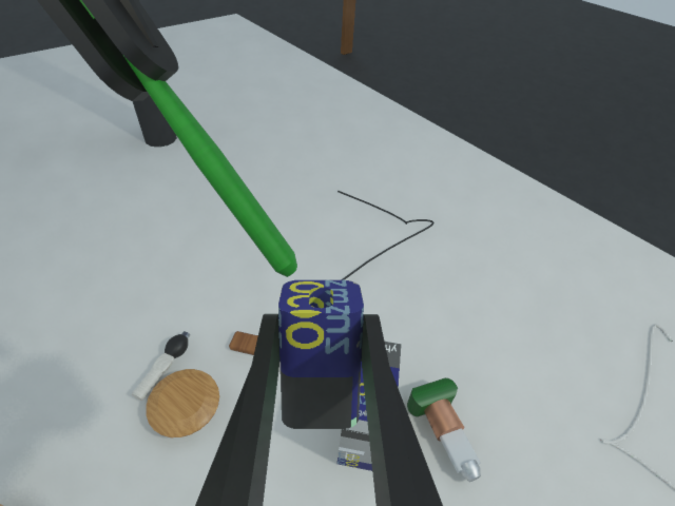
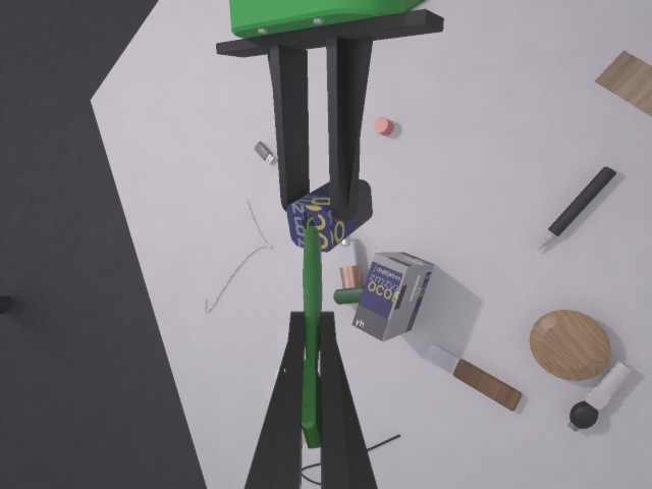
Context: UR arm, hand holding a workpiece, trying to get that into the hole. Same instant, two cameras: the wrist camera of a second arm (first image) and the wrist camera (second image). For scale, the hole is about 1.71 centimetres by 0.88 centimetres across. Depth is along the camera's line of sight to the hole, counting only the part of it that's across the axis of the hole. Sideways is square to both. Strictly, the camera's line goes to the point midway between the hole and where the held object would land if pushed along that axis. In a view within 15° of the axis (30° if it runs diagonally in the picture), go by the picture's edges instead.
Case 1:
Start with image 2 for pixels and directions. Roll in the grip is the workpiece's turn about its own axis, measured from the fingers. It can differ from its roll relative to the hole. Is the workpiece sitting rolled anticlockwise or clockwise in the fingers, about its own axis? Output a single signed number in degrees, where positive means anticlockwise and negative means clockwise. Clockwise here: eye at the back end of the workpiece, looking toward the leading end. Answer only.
10

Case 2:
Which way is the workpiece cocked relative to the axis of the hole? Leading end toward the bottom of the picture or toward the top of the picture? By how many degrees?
22 degrees up

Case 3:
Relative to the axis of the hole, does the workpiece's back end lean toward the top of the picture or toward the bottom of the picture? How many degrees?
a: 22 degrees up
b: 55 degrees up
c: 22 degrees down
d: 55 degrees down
c

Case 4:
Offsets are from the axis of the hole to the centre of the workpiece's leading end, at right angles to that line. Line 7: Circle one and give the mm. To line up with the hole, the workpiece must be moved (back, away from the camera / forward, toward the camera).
Back, away from the camera, 8.5 mm

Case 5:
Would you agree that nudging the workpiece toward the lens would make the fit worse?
Yes

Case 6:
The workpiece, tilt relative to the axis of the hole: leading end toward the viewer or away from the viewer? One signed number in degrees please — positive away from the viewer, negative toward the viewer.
28

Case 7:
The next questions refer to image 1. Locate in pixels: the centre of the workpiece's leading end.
[292, 270]

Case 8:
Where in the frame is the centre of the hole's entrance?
[321, 297]

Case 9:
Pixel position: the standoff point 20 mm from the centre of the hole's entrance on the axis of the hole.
[321, 244]

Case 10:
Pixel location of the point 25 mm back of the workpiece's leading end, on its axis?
[249, 212]

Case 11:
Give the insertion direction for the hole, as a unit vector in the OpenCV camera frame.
[-0.02, 0.94, 0.33]

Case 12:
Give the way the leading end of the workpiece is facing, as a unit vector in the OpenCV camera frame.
[0.55, 0.80, 0.23]

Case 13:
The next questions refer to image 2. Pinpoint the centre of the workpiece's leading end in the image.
[312, 235]

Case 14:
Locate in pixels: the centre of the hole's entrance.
[308, 225]

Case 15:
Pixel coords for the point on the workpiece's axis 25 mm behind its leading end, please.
[312, 259]

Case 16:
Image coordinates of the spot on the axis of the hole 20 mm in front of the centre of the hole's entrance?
[286, 240]

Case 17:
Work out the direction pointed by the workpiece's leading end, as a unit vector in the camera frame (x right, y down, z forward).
[-0.01, -0.48, 0.87]

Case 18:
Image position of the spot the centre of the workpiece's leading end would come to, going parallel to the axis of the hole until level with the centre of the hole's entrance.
[323, 227]

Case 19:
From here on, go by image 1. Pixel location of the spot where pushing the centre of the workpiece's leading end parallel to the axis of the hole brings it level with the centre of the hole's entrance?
[292, 297]

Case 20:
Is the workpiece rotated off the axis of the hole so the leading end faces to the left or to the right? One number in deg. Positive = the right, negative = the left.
34
